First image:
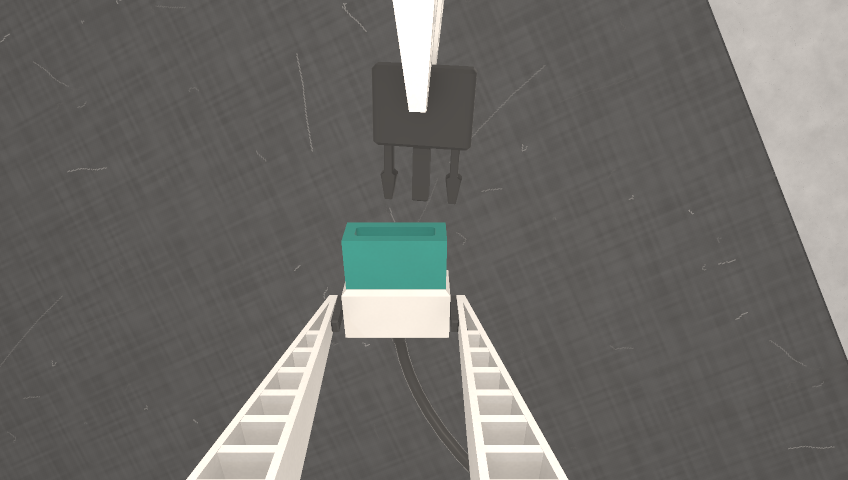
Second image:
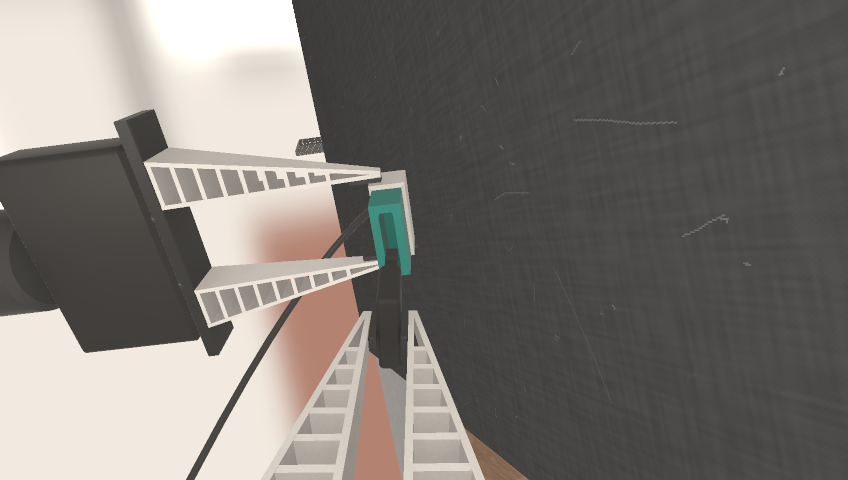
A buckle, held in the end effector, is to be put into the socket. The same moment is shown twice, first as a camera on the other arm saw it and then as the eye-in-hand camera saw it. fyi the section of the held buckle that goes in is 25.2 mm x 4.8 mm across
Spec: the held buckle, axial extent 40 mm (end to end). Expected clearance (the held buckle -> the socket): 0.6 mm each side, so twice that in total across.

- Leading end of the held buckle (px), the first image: (420, 198)
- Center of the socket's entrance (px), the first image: (395, 231)
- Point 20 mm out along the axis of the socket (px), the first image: (393, 174)
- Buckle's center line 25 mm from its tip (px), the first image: (423, 120)
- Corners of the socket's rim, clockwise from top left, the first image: (356, 227), (435, 227), (435, 235), (354, 235)
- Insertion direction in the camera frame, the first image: [0.00, 0.87, 0.49]
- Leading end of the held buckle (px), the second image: (392, 272)
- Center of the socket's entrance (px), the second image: (389, 241)
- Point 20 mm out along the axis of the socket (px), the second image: (387, 265)
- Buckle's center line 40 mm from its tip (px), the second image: (389, 337)
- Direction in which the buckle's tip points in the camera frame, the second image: [-0.03, -0.47, 0.88]
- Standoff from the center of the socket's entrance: 11.6 mm
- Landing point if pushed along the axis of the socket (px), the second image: (394, 259)
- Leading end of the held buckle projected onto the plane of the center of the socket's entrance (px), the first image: (420, 230)

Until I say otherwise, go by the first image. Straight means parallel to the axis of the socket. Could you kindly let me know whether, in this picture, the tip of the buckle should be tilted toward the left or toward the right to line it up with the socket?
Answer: The tip should be tilted toward the right.

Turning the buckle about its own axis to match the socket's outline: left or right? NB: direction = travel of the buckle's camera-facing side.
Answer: Right

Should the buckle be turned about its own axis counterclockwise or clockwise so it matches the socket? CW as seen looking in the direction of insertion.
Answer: Counterclockwise

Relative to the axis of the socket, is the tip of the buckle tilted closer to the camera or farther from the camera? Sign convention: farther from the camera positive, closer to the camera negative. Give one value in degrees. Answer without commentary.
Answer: -0.5

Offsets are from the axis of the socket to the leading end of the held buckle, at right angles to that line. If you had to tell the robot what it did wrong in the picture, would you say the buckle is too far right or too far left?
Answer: I'd say it's too far right.
